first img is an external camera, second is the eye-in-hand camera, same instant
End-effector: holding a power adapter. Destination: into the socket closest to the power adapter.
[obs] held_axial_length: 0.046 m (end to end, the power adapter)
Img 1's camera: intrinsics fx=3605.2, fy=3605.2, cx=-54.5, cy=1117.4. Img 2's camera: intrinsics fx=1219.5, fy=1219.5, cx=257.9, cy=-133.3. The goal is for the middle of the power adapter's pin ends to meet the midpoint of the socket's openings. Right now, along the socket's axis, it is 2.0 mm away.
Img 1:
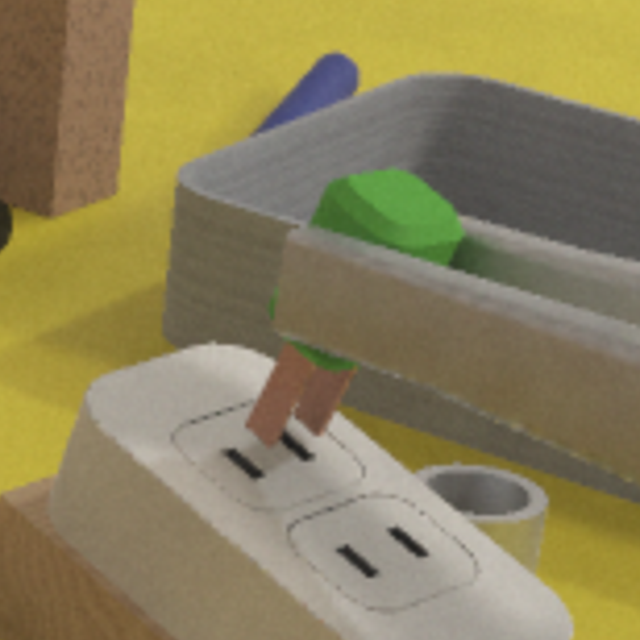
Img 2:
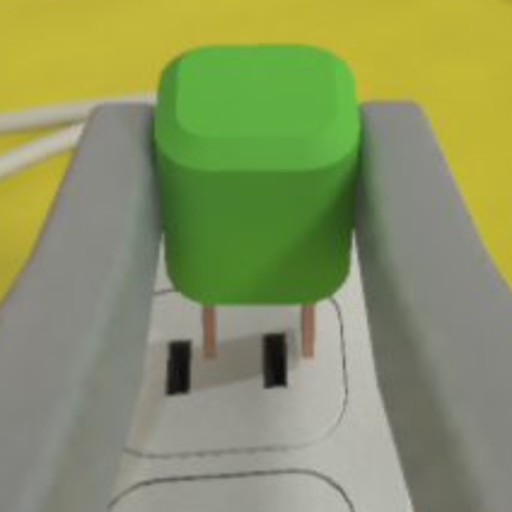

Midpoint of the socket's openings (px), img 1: (269, 454)
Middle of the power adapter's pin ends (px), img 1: (283, 432)
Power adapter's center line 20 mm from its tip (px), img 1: (333, 333)
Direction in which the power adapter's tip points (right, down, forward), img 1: [-0.35, 0.69, 0.63]
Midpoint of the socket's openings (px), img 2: (226, 363)
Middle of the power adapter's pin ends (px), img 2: (258, 338)
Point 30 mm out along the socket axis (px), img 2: (194, 210)
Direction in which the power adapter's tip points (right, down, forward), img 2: [0.01, 0.82, 0.58]
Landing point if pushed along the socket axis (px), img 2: (260, 348)
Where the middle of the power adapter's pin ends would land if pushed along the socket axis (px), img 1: (279, 441)
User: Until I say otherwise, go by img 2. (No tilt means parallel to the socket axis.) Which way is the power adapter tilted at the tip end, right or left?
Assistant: Left
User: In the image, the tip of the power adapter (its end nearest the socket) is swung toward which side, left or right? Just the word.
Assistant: left
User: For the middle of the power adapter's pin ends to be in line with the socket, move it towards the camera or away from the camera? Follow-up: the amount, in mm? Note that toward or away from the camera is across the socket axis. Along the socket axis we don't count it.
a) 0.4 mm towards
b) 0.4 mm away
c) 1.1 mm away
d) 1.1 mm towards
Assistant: d
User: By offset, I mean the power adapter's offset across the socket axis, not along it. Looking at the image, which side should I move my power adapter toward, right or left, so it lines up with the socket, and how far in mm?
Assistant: Left, 4.7 mm
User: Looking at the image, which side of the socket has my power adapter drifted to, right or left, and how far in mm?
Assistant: Right, 4.7 mm
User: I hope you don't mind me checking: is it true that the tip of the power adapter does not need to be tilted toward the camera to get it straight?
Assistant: No
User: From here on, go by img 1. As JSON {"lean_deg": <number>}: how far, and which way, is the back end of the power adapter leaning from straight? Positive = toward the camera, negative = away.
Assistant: {"lean_deg": -4}
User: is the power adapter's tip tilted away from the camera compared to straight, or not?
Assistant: no
